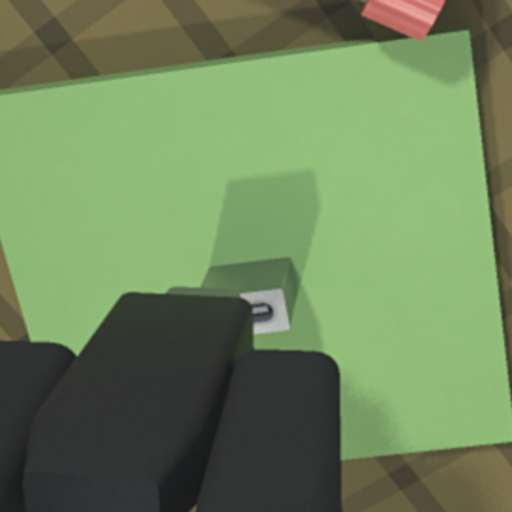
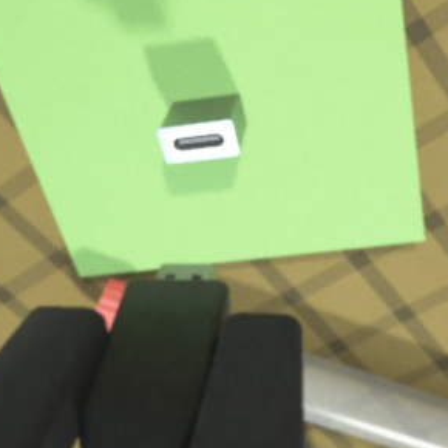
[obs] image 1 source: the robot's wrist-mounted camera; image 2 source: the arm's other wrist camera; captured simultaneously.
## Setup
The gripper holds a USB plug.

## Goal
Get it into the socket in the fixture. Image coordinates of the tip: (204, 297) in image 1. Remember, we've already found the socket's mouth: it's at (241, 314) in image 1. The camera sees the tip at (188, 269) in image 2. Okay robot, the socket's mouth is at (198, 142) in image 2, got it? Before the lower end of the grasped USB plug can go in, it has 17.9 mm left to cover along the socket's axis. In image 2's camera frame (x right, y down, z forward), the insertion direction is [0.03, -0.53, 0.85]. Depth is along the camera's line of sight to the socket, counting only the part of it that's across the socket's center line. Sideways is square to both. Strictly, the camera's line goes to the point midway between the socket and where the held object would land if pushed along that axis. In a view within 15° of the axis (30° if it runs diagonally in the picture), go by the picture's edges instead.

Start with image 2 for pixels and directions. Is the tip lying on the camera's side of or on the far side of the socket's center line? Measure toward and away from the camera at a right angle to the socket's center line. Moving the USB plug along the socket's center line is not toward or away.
far side
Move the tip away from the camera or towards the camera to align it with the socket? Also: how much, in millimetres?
towards, 10.1 mm
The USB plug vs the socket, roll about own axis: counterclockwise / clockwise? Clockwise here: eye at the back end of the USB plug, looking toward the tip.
clockwise
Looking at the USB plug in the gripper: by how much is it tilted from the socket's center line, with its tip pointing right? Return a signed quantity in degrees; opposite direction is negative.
-2
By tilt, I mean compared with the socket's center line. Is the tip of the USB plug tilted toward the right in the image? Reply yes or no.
no
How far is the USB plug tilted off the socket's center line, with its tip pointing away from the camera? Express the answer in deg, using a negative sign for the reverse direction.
1
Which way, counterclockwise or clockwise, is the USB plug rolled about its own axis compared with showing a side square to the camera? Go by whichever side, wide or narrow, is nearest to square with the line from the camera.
counterclockwise
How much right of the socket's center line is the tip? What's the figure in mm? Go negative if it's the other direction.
4.9
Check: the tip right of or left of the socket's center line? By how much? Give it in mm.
right, 4.9 mm
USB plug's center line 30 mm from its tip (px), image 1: (114, 467)
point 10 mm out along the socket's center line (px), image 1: (228, 352)
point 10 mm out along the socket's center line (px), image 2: (185, 174)
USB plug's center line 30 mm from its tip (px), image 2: (143, 440)
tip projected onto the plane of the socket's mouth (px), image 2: (209, 202)
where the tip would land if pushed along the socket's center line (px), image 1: (231, 234)
